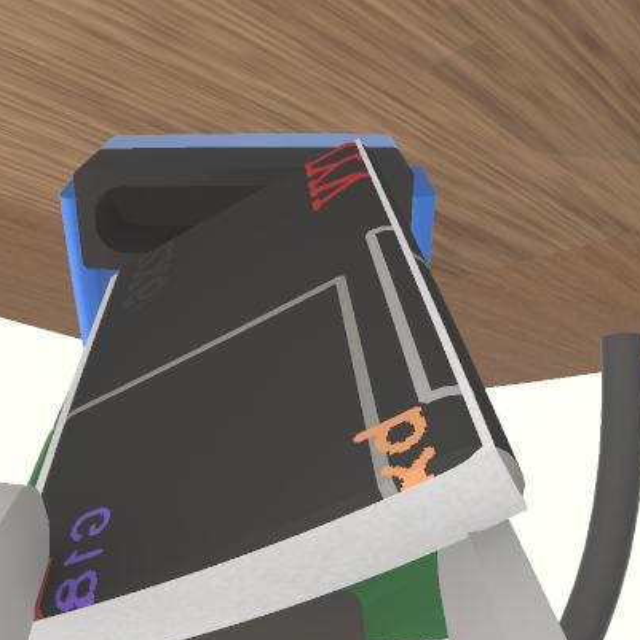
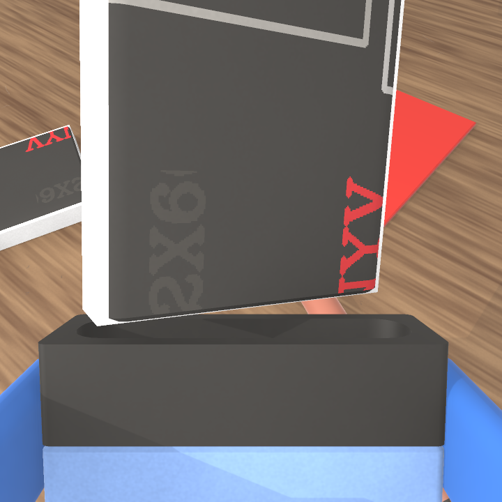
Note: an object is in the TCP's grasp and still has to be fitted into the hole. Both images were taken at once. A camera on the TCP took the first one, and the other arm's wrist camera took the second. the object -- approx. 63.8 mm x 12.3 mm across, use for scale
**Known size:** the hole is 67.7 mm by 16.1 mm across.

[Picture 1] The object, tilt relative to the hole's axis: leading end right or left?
left

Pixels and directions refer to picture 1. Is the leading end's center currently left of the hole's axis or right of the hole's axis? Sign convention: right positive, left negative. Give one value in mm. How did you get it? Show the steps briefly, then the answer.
Leading end at (243, 228), hole at (241, 220)
Gap along the axis ≈ 5.8 mm
Pushed straight in, it lands at (245, 219)
Its miss has a component of 3.2 px right
Scale that way ≈ 4.48 px/mm
Offset = 3.2 / 4.48 = 0.7 mm
So: 0.7

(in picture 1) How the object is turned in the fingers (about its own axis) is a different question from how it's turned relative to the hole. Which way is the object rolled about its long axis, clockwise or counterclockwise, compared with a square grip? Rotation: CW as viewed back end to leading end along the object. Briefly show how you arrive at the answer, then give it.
Across its leading end, its midline runs from (126, 292) to (372, 157)
Square in the fingers, that would run from (100, 230) to (387, 225)
So it's rolled about 30° counterclockwise
So: counterclockwise

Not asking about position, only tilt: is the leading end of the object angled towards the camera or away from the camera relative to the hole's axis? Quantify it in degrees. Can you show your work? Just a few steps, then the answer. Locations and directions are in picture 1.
If it were straight, the object would be seen about 21° from end-on
It's seen about 25° from end-on
Its back end leans 25 - 21 = 4° away from the camera, so its leading end points towards the camera
So: towards, 4°

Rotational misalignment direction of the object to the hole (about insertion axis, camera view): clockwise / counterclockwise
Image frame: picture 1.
counterclockwise

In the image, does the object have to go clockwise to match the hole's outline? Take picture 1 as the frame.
Yes.
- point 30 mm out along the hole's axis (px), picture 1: (230, 275)
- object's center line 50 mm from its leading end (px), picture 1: (237, 364)
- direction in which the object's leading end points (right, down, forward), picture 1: [-0.05, -0.41, 0.91]
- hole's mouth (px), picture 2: (243, 327)
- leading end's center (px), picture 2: (247, 299)
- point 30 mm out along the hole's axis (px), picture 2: (243, 180)
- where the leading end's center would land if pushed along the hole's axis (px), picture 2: (247, 327)
